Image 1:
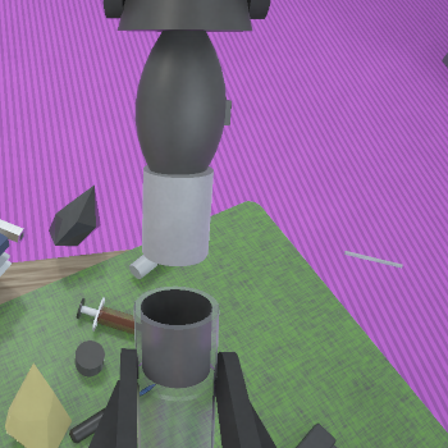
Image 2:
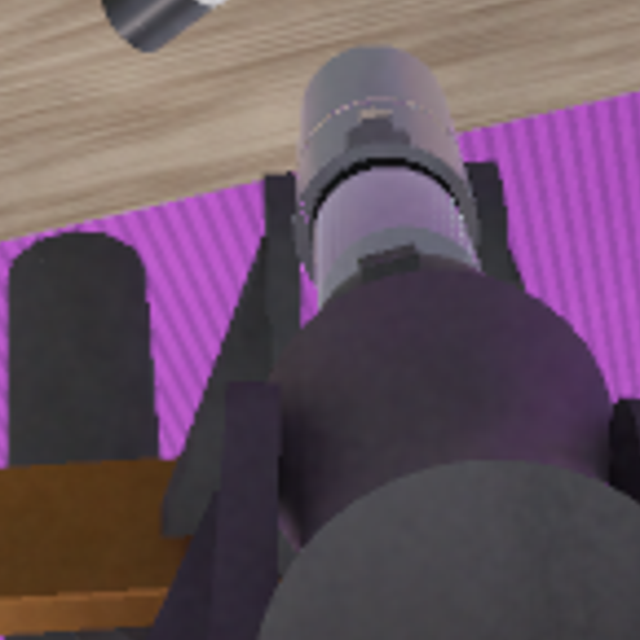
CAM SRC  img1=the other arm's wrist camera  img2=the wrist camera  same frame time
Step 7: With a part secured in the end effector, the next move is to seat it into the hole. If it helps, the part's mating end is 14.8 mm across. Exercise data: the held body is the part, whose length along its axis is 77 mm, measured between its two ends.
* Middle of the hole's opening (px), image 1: (176, 306)
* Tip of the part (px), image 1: (174, 253)
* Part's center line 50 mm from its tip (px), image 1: (185, 9)
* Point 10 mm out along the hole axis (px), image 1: (176, 266)
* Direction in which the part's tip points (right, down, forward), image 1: [-0.01, 0.94, 0.35]
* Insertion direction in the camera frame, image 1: [0.03, 0.93, 0.36]
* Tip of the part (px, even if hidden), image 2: (388, 238)
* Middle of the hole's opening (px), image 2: (386, 231)
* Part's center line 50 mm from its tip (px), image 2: (440, 465)
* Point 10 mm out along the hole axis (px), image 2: (389, 263)
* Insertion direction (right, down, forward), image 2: [0.04, -0.15, 0.99]
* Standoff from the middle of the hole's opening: 12 mm
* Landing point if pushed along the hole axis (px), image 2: (384, 202)
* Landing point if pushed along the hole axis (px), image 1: (174, 299)

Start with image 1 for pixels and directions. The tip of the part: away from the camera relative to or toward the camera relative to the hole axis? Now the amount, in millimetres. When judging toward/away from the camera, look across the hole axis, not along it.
Away, 3 mm

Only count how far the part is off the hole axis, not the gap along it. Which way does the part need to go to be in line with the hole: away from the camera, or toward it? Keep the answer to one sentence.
It needs to go toward the camera.

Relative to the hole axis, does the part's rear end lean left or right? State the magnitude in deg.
Right, 2 deg

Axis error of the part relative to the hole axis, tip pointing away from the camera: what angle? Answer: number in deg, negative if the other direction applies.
-1

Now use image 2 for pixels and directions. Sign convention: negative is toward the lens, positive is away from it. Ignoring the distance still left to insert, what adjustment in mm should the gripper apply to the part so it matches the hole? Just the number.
3

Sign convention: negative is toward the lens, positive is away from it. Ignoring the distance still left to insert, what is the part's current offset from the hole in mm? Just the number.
-3
